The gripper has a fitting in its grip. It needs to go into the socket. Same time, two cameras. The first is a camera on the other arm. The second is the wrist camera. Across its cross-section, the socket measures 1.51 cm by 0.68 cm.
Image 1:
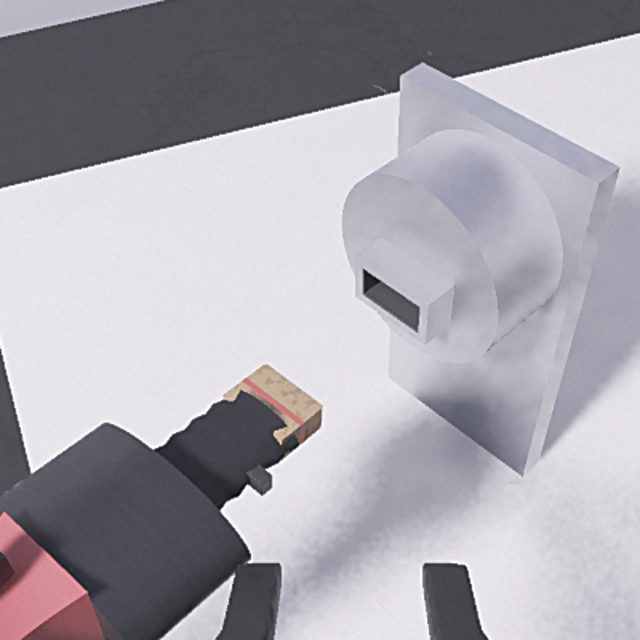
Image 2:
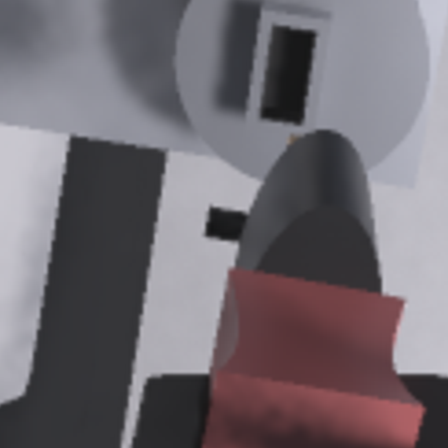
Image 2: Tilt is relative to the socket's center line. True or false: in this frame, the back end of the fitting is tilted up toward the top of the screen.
False
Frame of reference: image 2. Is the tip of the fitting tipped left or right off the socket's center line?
left
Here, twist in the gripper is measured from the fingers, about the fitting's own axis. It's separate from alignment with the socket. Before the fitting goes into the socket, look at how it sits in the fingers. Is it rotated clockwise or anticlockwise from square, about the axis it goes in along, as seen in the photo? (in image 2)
It's rotated clockwise from square.
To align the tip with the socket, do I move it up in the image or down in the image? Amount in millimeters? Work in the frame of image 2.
7.7 mm up
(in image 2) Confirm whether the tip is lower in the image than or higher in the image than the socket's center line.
lower
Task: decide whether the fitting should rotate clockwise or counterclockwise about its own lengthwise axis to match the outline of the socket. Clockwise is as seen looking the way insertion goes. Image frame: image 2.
counterclockwise
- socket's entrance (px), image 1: (390, 300)
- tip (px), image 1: (294, 394)
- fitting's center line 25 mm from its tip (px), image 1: (188, 477)
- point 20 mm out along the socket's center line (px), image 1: (317, 353)
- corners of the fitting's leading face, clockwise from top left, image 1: (267, 364), (322, 405), (321, 424), (267, 384)
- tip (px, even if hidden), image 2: (300, 183)
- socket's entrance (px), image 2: (287, 75)
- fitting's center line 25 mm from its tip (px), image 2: (300, 258)
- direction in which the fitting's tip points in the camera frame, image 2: [0.00, -0.38, 0.93]
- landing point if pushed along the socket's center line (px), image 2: (308, 122)
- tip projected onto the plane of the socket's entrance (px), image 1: (417, 302)
